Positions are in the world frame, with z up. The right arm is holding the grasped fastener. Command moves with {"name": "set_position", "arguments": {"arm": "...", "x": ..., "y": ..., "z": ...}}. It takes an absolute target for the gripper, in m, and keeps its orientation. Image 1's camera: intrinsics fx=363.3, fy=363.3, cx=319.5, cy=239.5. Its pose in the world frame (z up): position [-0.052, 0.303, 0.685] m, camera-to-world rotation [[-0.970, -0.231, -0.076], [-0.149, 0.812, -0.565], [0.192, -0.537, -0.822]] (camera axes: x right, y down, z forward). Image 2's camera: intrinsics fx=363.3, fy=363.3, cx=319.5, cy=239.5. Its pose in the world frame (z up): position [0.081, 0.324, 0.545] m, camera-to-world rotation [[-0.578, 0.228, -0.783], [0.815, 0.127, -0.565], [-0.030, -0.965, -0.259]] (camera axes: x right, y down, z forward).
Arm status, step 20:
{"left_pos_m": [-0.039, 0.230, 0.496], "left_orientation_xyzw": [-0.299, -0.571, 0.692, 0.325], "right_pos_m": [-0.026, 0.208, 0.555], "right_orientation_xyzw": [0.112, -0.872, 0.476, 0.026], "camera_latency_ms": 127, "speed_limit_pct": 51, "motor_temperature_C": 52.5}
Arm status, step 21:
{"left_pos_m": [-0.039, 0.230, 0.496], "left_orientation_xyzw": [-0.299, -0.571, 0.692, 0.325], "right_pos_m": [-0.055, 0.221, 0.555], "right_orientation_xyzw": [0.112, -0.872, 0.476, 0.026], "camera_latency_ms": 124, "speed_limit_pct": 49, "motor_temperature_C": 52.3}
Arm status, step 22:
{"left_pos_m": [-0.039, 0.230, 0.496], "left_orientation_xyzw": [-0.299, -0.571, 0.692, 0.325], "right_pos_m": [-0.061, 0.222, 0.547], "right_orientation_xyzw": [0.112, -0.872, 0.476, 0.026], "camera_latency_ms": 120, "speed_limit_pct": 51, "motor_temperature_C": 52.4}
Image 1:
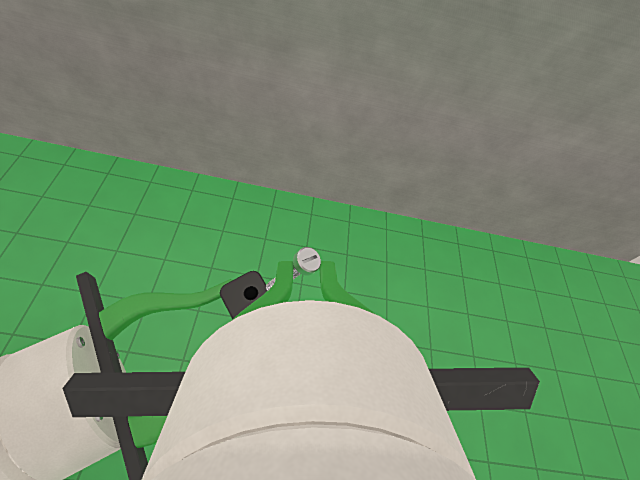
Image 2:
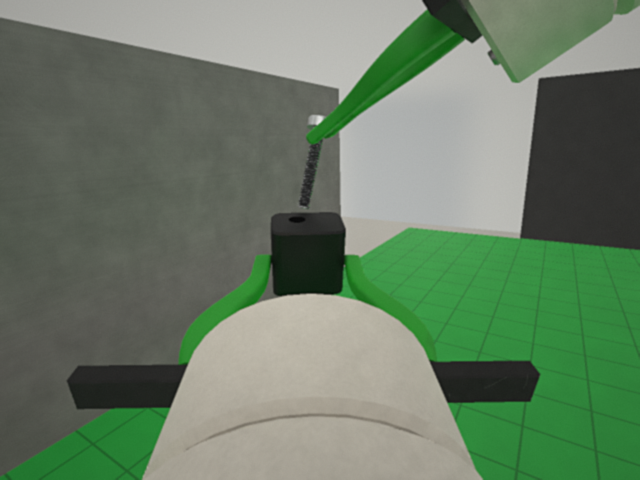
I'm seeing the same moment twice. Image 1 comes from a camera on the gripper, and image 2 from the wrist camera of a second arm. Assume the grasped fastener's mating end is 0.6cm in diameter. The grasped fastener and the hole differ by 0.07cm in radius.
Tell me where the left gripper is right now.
[-0.039, 0.230, 0.496]

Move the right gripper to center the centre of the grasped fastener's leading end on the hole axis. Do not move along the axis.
{"name": "set_position", "arguments": {"arm": "right", "x": -0.051, "y": 0.226, "z": 0.545}}

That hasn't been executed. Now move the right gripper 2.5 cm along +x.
{"name": "set_position", "arguments": {"arm": "right", "x": -0.036, "y": 0.222, "z": 0.547}}
